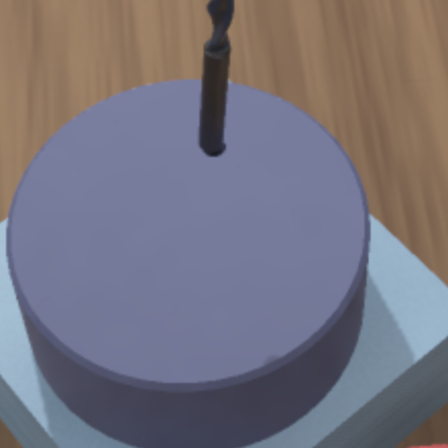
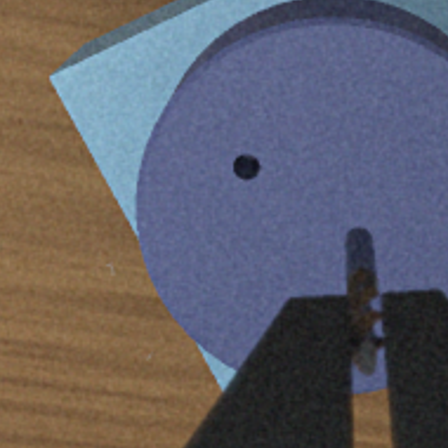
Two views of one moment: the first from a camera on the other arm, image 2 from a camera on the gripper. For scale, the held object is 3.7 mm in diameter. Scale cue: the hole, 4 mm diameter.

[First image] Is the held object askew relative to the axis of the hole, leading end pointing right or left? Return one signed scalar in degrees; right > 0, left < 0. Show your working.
Leading end at (210, 143)
30 mm back along its center line: (220, 9)
If it were straight, that would be at (201, 12)
The difference has a component of 18.5 px right
At about 7.6 px/mm, that's 18.5 / 7.6 = 2.4 mm
Its back end leans asin(2.4 / 30) = 5° that way, so its leading end points left
Final answer: -5
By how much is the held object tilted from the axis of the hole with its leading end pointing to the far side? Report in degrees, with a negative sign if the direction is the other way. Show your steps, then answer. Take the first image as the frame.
If it were straight, the held object would be seen about 35° from end-on
It's seen about 36° from end-on
Its back end leans 36 - 35 = 1° to the far side, so its leading end points to the near side
Final answer: -1
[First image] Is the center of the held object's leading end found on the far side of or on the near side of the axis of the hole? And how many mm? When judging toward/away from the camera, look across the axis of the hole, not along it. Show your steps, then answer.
The first image: leading end at (210, 143), hole at (214, 147)
The second image: leading end at (358, 240), hole at (246, 167)
Let g be the gap along the axis, d the offset away from the first image's camera, and s the offset to the right in the first image
s ≈ -0.5 mm
In the first image it looks 0.6 mm out along the axis: 0.57 g + 0.82 d = 0.6
In the second image it looks 16.5 mm across the axis (right is positive): -1.0 d - 0.08 s = 16.5
Solving: g = 24.7 mm, d = -16.5 mm
Final answer: 16.5 mm to the near side
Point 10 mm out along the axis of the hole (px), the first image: (211, 111)
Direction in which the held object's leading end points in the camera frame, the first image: [-0.07, 0.63, 0.77]
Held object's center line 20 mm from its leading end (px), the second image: (361, 278)
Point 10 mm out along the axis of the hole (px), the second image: (241, 185)
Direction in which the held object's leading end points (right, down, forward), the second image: [-0.06, -0.19, 0.98]
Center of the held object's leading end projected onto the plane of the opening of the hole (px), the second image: (356, 189)
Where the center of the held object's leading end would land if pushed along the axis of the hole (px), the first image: (216, 231)
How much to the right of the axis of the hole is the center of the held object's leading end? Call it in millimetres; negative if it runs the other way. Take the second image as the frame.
16.4
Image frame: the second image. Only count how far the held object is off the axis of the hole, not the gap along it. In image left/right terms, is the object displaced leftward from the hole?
No
